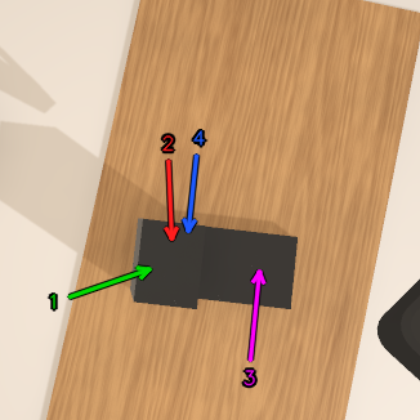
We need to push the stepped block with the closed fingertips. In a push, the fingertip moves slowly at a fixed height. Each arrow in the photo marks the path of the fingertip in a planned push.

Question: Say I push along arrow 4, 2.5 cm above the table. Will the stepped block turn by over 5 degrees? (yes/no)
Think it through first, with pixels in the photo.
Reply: The push goes from (196, 155) to (188, 230).
In the photo, it goes mostly down.
The center of mass is at (184, 261).
The push's line passes through the center of mass.
Pushing down, through the center of mass, slides it with almost no turn.
Answer: no
